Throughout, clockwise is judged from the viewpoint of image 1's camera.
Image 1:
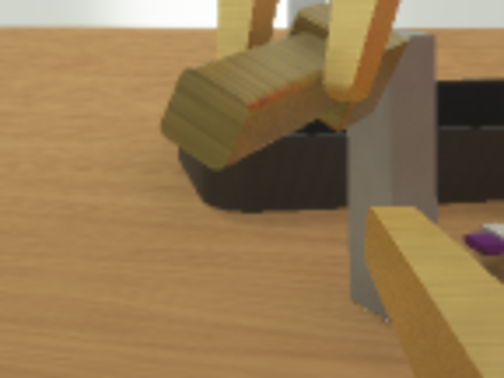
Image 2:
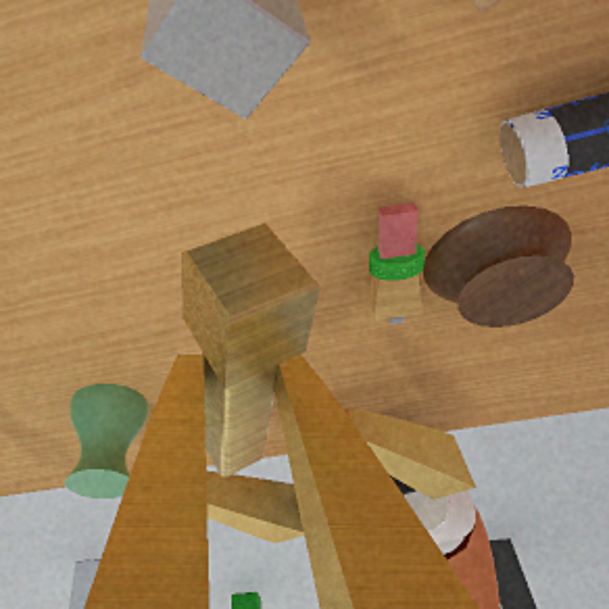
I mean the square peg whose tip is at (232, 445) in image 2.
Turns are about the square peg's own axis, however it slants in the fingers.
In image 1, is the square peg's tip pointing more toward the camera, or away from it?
Toward
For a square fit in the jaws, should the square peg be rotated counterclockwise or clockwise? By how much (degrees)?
Counterclockwise, 27 deg
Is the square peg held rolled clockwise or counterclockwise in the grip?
Clockwise
